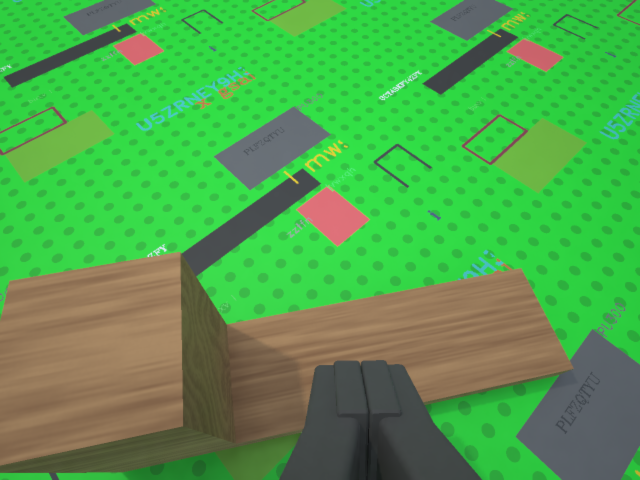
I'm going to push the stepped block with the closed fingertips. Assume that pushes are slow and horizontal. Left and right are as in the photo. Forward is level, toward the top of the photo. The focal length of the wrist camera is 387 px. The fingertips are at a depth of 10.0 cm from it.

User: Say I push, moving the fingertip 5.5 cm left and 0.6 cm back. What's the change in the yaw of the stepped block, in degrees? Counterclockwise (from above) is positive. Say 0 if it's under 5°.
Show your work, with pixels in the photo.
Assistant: The push goes from (359, 398) to (140, 424).
In the photo, it goes mostly left.
The center of mass is at (241, 367). Projected to the push's height, it's at (230, 353).
The push's line passes below the center of mass.
Pushing left, below the center of mass, turns it clockwise.
Answer: -21

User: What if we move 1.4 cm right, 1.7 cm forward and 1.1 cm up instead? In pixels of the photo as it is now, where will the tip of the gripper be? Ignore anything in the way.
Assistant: (415, 318)

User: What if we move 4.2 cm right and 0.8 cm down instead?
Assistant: (509, 402)
